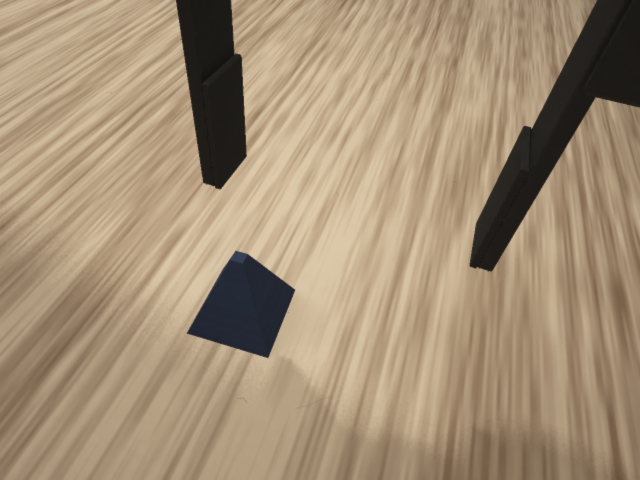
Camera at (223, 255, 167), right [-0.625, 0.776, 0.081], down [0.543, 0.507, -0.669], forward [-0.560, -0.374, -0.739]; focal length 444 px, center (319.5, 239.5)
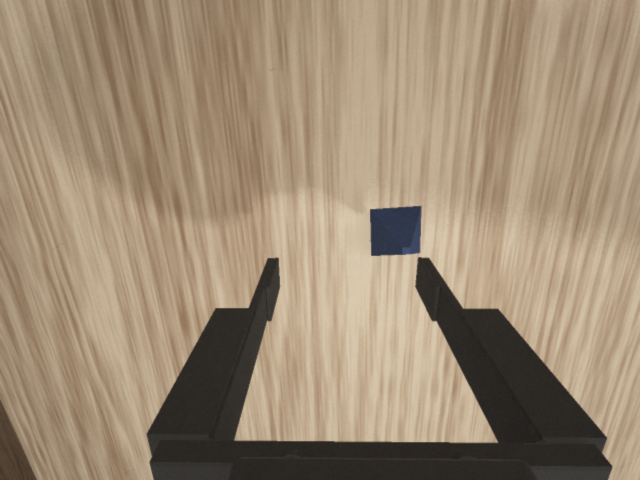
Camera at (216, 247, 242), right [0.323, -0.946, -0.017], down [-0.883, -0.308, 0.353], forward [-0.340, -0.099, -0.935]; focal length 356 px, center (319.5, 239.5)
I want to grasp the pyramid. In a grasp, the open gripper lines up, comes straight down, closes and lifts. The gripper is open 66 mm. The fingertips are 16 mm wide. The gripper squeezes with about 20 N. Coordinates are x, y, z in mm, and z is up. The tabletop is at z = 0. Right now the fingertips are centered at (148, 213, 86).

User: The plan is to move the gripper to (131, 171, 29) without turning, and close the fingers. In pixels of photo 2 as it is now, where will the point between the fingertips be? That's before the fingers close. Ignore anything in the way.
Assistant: (393, 274)

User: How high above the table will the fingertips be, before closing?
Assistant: 29 mm

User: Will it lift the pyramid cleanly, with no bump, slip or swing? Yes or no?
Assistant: No

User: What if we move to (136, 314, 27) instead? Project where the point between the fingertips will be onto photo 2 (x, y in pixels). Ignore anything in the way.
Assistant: (182, 197)

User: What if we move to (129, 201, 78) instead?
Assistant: (354, 301)

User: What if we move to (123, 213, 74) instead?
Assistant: (330, 300)

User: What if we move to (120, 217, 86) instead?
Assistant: (321, 316)

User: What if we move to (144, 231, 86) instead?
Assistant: (309, 267)

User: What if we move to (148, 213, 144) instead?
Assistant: (357, 348)

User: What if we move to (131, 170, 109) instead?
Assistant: (426, 353)

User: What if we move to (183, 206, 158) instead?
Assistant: (434, 285)
